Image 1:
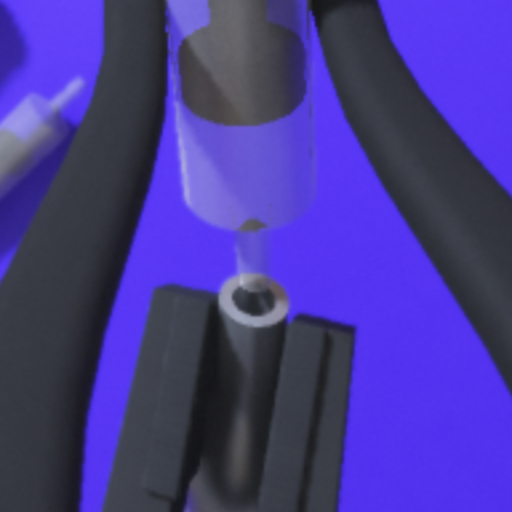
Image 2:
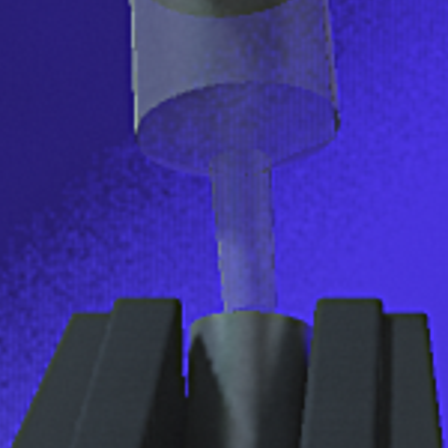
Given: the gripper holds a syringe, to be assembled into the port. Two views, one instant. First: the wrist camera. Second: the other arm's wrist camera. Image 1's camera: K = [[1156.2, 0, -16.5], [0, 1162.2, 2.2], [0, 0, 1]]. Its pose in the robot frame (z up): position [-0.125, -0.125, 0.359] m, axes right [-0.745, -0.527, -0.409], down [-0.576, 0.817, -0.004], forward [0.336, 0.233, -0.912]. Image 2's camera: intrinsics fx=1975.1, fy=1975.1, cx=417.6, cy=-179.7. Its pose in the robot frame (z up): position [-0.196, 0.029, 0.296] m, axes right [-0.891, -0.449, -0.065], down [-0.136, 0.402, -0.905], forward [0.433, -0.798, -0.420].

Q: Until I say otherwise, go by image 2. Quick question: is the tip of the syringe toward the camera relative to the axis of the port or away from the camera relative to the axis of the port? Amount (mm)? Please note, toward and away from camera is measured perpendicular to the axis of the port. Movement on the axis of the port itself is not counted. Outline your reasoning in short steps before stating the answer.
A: Image 2: leading end at [251, 316], port at [251, 329]
Image 1: leading end at [255, 282], port at [254, 299]
Let g be the gap along the axis, d the offset away from image 2's camera, and s the offset to the right in image 2
s ≈ -0.1 mm
In image 2 it looks 1.0 mm out along the axis: 0.96 g - 0.29 d = 1.0
In image 1 it looks 2.3 mm out along the axis: 0.66 g + 0.75 d - 0.03 s = 2.3
Solving: g = 1.6 mm, d = 1.7 mm
Answer: Away, 1.7 mm
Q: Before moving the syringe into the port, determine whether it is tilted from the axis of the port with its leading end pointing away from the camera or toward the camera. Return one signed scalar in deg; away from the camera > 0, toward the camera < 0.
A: -5
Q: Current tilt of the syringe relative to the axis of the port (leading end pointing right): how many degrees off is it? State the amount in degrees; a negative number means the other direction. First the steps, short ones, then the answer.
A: Leading end at [251, 316]
20 mm back along its center line: [235, 94]
If it were straight, that would be at [261, 85]
The difference has a component of 25.1 px left
At about 11.72 px/mm, that's 25.1 / 11.72 = 2.1 mm
Its back end leans asin(2.1 / 20) = 6° that way, so its leading end points right
Answer: 6
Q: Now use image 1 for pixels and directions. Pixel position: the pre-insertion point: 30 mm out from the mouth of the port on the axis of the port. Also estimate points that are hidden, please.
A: [266, 137]
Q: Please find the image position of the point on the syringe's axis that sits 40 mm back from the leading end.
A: [239, 38]
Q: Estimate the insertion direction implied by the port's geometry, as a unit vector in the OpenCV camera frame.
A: [0.08, 0.82, 0.57]
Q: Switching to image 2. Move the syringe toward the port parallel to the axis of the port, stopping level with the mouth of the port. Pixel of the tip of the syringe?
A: [250, 336]
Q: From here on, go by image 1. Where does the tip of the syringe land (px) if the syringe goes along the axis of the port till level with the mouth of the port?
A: [254, 289]
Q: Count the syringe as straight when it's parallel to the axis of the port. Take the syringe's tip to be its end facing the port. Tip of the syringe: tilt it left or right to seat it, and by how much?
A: Left by 6°
